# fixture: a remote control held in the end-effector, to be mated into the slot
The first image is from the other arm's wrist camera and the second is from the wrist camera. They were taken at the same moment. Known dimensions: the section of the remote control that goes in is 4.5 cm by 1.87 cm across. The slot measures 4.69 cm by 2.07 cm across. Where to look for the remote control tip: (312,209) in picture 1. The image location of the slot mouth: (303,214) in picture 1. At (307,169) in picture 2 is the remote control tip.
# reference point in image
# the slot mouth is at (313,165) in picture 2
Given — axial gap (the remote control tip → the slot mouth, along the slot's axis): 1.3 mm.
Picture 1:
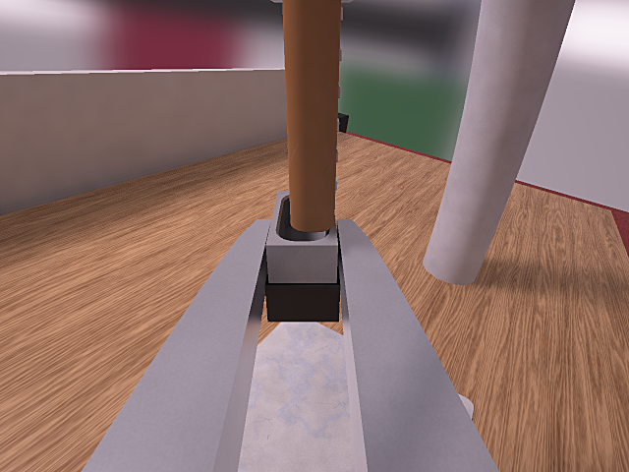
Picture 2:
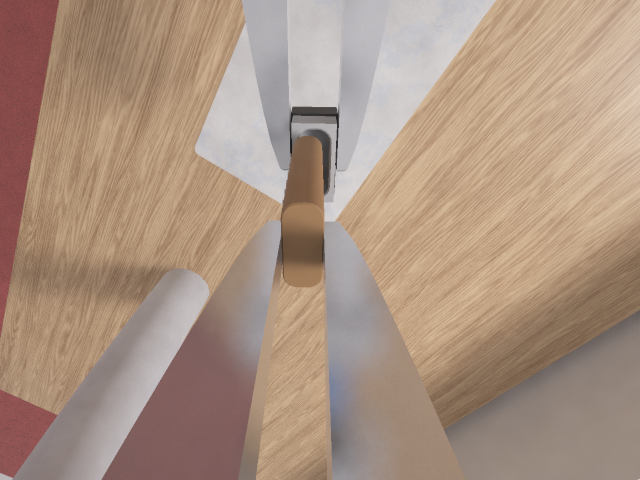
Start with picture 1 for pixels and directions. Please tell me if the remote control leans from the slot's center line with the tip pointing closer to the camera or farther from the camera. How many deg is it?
0.4° farther

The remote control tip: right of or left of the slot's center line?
Right

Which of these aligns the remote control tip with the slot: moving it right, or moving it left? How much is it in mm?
4.1 mm left

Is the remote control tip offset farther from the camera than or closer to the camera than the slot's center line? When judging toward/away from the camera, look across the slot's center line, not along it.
Farther

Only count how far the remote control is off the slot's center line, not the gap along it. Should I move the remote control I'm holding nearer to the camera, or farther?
I should move it nearer.
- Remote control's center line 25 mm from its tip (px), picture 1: (312,156)
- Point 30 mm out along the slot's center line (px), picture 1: (302,149)
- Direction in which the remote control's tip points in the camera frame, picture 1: [0.00, 0.86, 0.50]
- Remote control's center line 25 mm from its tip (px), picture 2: (306,184)
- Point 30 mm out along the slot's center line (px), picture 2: (313,183)
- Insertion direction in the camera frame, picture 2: [-0.01, -0.53, 0.85]
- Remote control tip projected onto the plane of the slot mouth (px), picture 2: (307,168)
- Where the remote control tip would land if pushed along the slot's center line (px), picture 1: (312,211)
